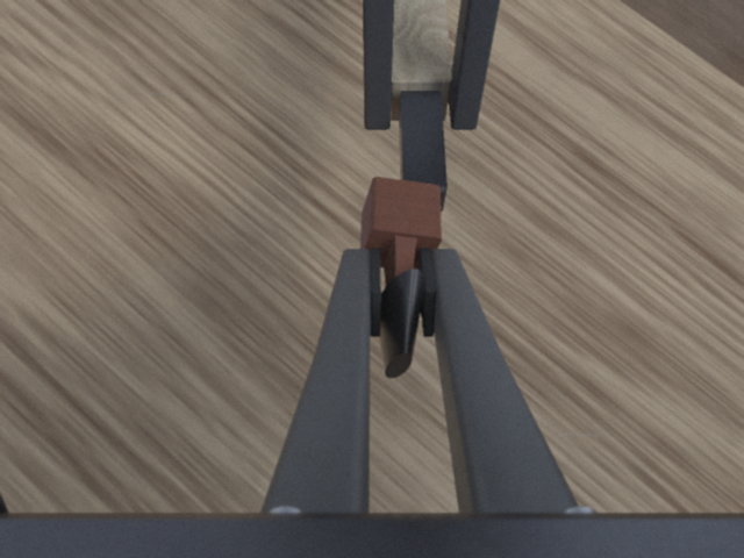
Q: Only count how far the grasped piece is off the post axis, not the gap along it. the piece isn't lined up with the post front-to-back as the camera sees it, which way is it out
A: forward, toward the camera
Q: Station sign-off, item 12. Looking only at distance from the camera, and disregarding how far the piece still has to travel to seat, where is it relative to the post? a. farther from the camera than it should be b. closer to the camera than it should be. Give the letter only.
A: b
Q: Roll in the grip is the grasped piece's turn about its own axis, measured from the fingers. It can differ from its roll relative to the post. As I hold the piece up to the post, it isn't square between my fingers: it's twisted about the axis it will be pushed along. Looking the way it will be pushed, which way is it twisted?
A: Clockwise
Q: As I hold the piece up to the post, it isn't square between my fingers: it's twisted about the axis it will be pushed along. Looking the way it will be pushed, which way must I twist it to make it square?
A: Counterclockwise
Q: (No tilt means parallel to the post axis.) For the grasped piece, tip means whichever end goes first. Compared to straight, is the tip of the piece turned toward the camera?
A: No
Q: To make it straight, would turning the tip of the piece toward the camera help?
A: Yes
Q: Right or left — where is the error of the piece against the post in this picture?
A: Left
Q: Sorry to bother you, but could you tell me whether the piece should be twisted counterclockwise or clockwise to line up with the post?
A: Counterclockwise
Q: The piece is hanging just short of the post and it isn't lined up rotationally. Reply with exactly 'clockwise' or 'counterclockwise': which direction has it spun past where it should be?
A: clockwise
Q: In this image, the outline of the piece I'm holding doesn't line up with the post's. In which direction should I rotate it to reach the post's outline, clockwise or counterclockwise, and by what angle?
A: Counterclockwise, 11°.
